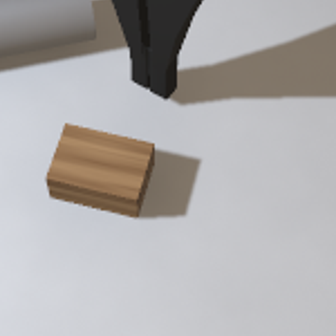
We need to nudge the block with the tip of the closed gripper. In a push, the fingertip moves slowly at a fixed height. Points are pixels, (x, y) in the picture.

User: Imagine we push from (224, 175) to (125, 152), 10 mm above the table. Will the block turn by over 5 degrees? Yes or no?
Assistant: Yes
